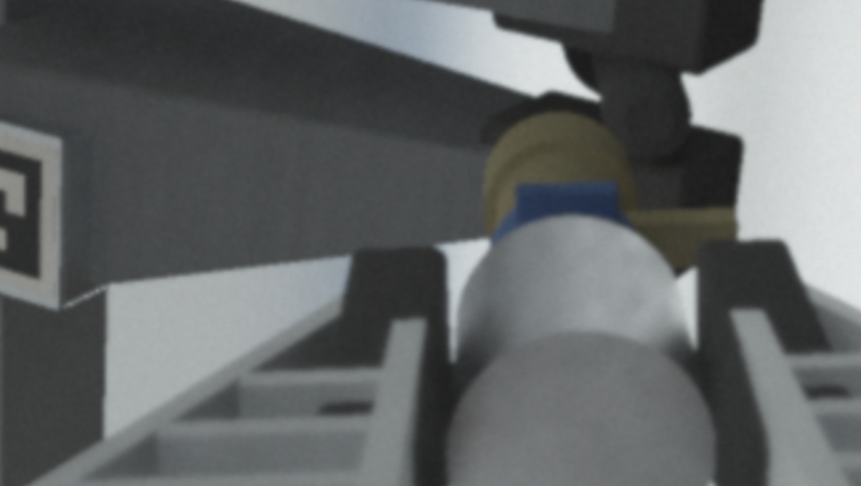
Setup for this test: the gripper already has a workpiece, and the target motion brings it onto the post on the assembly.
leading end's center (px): (558, 183)
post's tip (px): (649, 120)
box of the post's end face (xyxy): [624, 96, 674, 144]
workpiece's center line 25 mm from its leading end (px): (567, 280)
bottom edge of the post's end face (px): (649, 144)
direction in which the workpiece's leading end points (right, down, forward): [-0.11, -0.30, 0.95]
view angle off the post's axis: 15°
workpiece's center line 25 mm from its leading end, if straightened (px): (567, 280)
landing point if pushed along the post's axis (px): (555, 150)

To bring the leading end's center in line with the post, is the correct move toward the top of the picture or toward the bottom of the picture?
up
